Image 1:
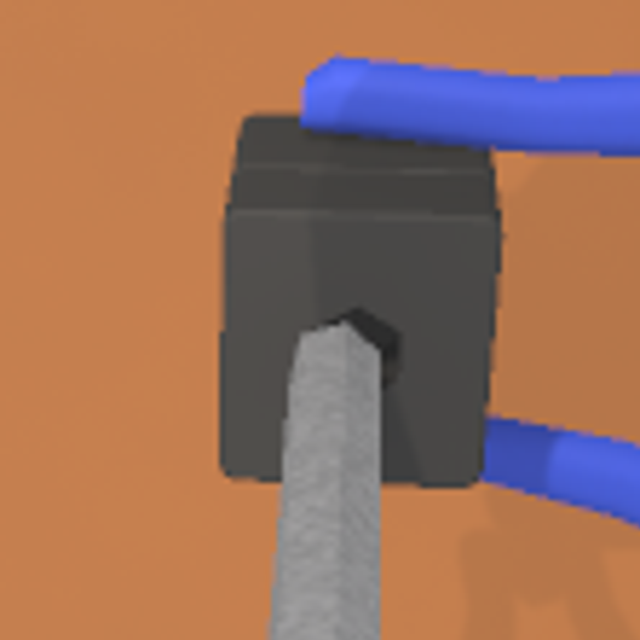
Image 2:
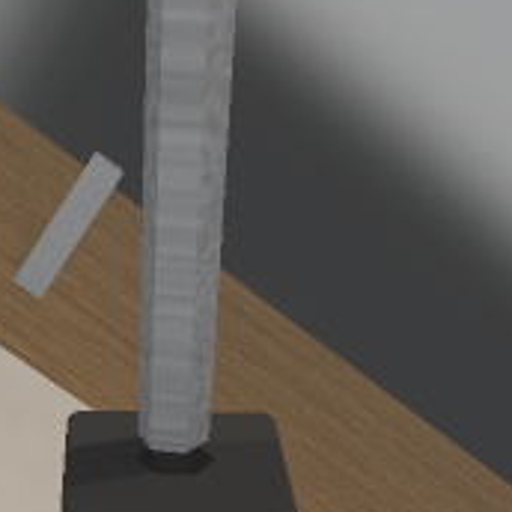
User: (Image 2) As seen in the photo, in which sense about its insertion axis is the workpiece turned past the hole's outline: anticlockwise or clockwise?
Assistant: clockwise
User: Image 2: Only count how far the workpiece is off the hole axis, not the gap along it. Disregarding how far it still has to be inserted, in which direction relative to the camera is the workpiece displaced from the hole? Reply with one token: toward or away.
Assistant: away
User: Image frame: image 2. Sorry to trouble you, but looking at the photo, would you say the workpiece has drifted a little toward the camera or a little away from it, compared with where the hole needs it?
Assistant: away
